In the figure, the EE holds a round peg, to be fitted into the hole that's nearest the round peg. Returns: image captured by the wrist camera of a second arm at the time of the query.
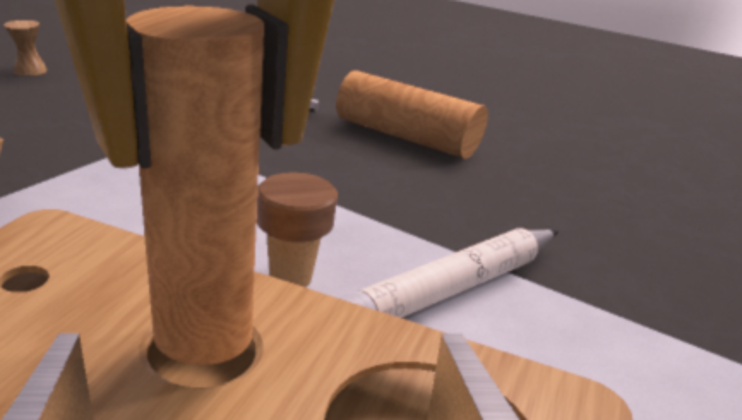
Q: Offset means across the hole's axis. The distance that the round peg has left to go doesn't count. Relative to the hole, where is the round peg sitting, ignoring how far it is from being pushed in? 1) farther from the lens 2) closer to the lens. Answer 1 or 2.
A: 2
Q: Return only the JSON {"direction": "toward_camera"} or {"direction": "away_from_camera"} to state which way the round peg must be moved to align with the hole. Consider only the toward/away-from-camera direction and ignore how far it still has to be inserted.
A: {"direction": "away_from_camera"}
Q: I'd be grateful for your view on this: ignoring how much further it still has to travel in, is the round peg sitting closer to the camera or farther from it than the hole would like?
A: closer
